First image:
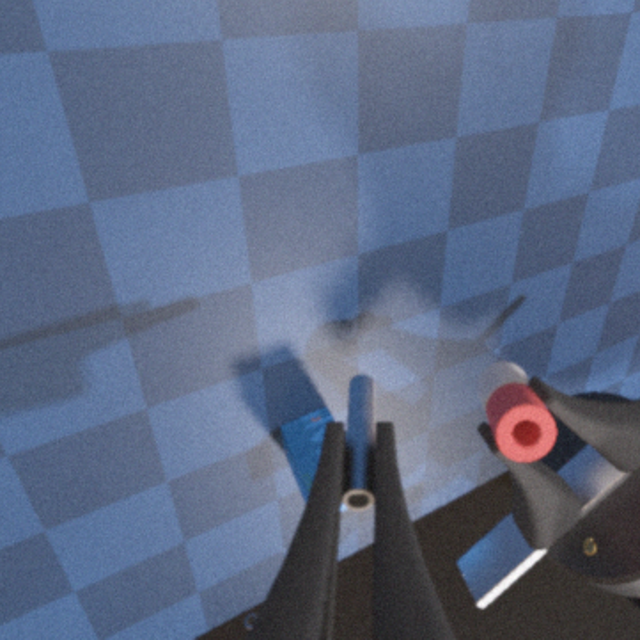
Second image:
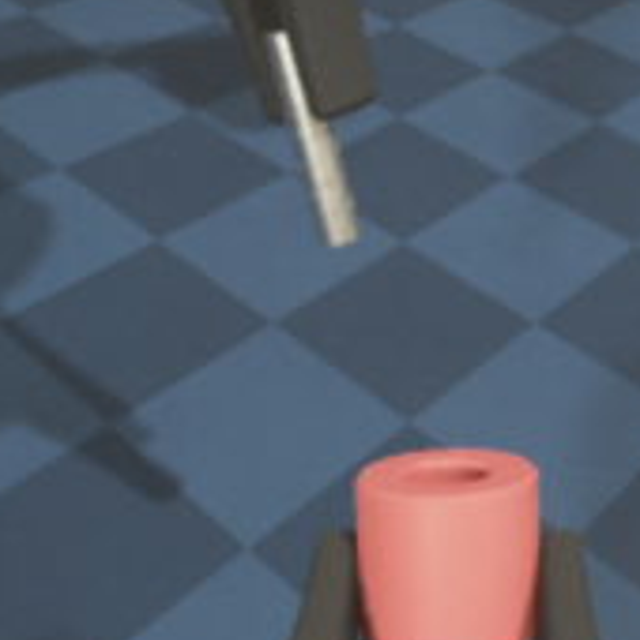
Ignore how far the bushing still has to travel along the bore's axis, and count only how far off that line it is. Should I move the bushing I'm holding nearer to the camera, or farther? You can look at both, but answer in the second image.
I should move it nearer.

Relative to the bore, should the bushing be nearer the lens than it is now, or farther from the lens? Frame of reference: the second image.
Nearer

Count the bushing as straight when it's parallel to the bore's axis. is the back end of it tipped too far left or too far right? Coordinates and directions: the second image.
left

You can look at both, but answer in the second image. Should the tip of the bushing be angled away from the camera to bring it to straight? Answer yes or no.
no

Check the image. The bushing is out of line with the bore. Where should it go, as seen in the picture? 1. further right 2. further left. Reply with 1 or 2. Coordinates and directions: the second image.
1

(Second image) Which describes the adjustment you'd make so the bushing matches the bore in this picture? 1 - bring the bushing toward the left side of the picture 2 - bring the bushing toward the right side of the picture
2

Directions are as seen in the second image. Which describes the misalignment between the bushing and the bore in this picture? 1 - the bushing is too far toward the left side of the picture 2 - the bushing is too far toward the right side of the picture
1
